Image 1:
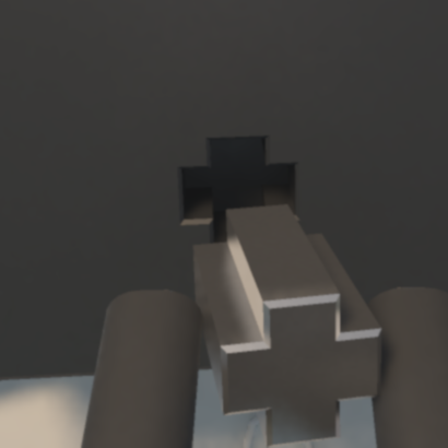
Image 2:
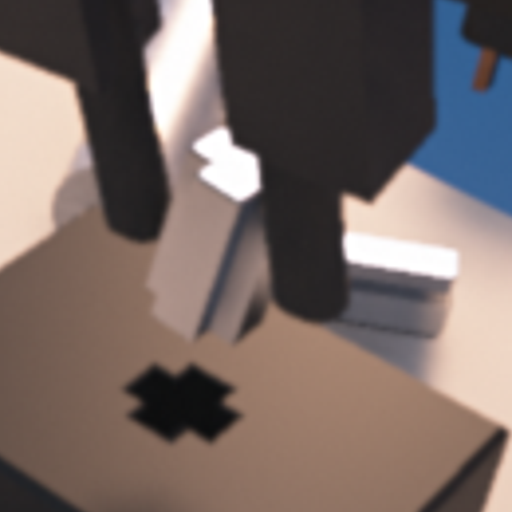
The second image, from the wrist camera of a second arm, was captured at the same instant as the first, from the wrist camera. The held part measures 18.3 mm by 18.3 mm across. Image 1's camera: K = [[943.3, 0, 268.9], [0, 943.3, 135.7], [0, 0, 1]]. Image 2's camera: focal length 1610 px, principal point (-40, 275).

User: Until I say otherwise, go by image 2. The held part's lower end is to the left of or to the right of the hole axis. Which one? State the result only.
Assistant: Right
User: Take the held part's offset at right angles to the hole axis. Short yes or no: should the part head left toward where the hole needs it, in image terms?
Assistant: Yes
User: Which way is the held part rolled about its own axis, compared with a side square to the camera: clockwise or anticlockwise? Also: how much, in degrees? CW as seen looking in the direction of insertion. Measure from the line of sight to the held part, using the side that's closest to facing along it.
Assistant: Clockwise, 24 deg
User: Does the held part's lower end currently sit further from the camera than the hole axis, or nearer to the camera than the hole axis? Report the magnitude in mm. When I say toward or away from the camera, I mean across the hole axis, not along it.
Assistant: Nearer, 1.9 mm
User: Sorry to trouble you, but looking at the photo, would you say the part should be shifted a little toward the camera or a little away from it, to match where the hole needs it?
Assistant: away
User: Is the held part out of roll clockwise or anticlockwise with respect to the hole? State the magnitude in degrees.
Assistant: 0 deg
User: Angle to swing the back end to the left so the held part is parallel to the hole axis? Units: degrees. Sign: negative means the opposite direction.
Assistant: +7
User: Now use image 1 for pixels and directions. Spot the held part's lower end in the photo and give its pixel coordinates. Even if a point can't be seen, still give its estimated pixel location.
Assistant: (258, 265)
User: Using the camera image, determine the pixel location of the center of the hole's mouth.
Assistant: (239, 193)
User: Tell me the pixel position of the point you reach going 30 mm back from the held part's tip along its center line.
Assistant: (303, 373)
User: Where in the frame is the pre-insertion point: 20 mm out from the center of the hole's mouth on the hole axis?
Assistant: (244, 246)
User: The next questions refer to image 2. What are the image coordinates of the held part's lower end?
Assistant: (202, 307)
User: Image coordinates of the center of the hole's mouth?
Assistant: (182, 402)
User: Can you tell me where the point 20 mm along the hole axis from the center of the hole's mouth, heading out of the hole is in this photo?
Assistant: (196, 316)
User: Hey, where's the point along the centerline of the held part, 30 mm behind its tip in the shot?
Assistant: (251, 166)
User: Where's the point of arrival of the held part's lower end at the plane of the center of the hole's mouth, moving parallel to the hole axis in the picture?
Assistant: (185, 410)
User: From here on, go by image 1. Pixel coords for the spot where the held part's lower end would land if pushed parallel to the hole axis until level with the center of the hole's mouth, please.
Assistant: (249, 200)
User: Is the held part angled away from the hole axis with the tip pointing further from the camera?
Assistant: Yes
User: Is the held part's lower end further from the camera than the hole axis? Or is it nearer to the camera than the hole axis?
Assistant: Further
